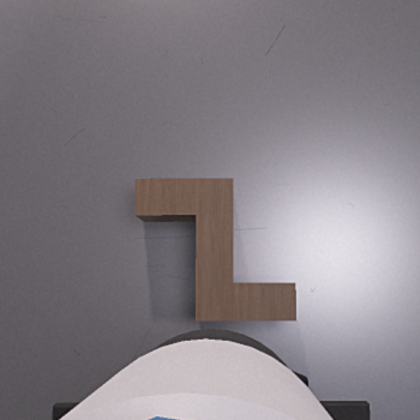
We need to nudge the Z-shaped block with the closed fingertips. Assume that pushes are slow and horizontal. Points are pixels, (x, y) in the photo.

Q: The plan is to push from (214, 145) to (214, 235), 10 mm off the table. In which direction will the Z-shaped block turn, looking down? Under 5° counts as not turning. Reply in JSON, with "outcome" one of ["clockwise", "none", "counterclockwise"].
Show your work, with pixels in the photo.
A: In the photo, it goes mostly down.
The center of mass is at (215, 250).
The push's line passes through the center of mass.
Pushing down, through the center of mass, slides it with almost no turn.
Answer: {"outcome": "none"}
